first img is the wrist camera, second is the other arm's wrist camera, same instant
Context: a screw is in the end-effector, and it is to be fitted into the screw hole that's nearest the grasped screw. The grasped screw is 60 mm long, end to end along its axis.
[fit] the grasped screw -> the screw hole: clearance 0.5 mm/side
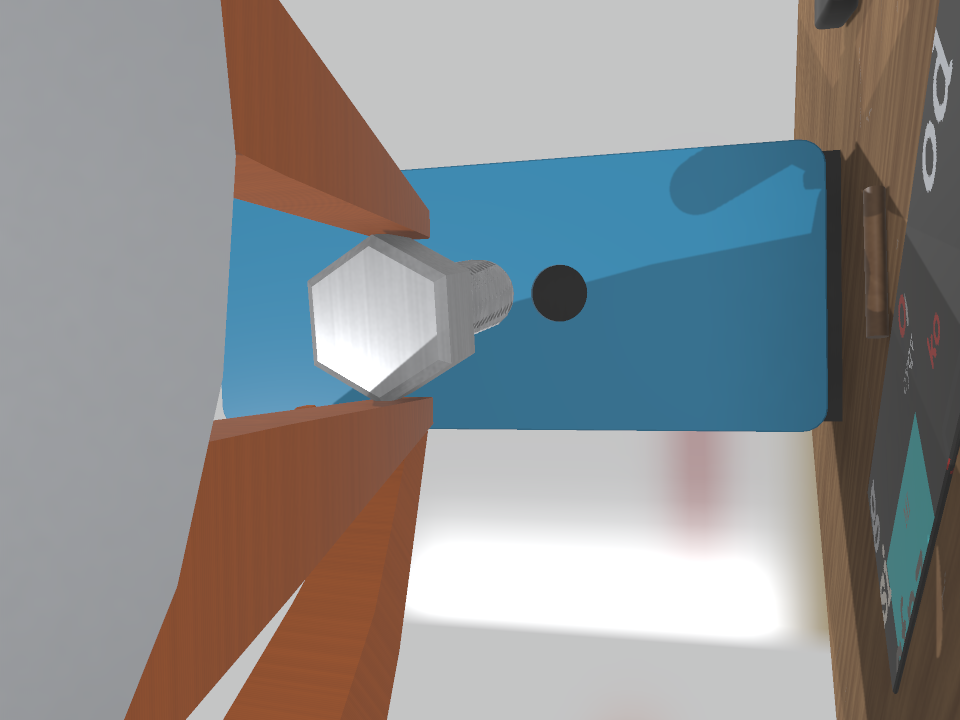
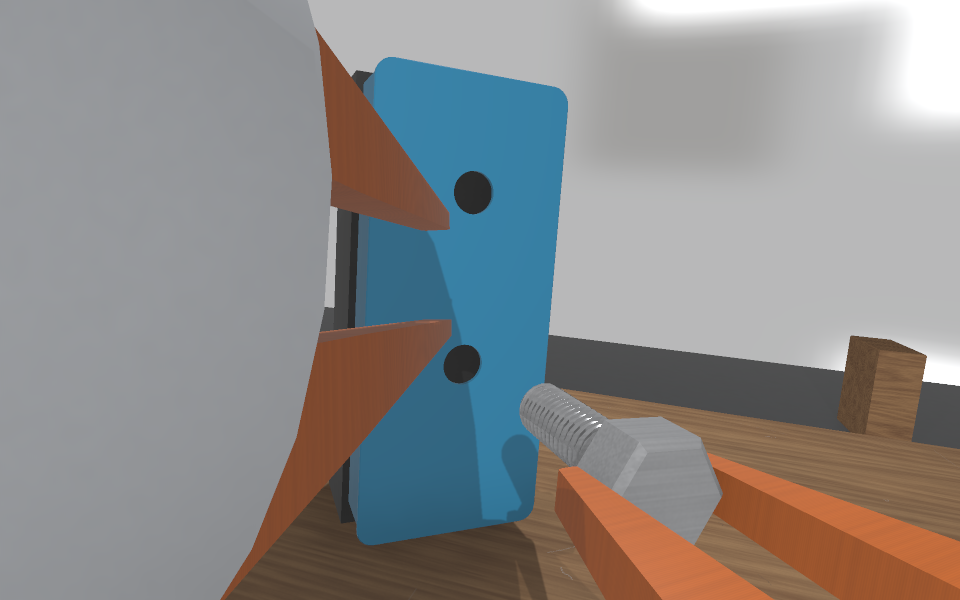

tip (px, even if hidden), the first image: (481, 293)
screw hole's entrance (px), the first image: (558, 293)
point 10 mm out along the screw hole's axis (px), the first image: (552, 293)
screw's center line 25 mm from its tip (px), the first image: (445, 303)
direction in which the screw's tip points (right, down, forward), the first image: [0.30, -0.15, 0.94]
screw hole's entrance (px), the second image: (462, 364)
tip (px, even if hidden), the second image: (542, 407)
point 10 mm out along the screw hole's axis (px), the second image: (471, 371)
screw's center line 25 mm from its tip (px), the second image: (582, 438)
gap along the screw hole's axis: 67.2 mm
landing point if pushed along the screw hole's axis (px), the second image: (462, 353)
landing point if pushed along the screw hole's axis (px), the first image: (543, 295)
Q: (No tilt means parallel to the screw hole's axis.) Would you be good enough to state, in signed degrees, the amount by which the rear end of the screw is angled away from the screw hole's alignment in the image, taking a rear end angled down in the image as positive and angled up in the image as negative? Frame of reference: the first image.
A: +5°
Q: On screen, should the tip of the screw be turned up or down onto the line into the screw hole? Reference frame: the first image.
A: down
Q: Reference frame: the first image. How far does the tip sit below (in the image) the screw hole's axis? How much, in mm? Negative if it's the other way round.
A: 0.5
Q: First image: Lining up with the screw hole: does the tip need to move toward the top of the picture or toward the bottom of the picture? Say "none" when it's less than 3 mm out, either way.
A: none
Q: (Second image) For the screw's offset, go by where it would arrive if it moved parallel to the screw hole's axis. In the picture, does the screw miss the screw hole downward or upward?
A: It misses upward in the picture.
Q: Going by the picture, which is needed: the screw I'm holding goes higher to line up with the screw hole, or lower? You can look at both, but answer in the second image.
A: lower
